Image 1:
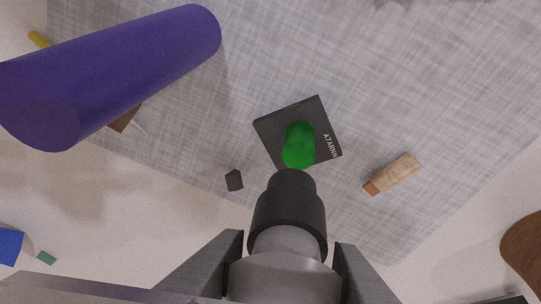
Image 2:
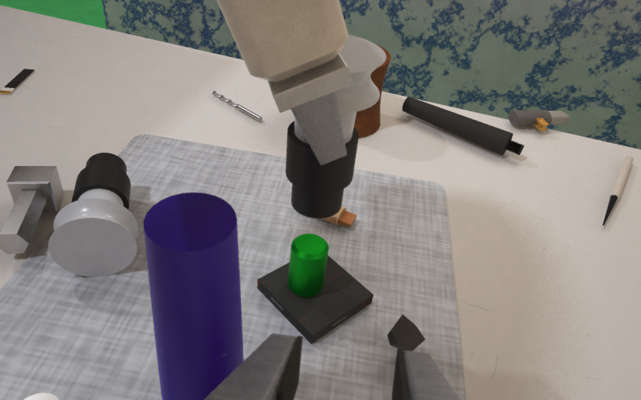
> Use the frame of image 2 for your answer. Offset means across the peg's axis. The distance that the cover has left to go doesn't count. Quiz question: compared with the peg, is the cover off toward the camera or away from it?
Toward it

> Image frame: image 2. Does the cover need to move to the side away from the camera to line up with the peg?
Yes
